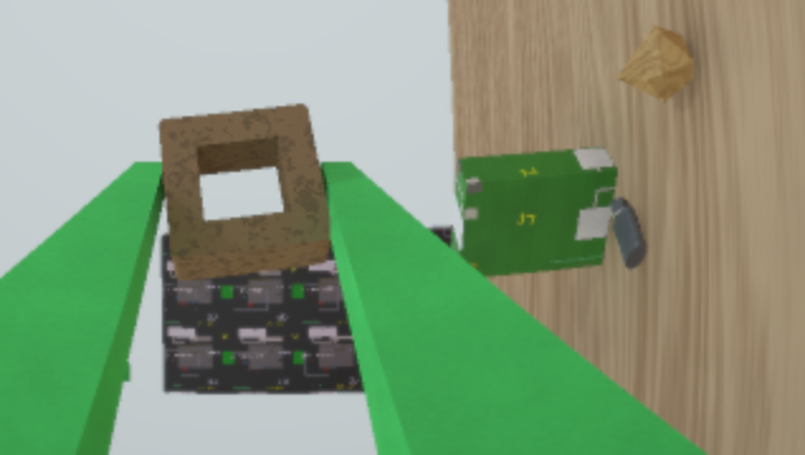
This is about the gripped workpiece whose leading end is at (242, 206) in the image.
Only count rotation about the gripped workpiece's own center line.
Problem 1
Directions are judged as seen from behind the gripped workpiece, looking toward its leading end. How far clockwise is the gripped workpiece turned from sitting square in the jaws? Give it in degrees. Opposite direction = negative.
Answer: -7.5

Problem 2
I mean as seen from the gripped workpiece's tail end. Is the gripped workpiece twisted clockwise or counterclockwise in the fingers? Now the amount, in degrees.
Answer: counterclockwise, 7.5 degrees

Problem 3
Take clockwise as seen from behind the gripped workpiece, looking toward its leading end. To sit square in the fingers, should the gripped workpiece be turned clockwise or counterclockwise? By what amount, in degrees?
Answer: clockwise, 7.5 degrees

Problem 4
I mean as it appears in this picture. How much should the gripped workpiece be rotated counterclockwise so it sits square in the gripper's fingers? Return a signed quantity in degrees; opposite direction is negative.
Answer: -7.5
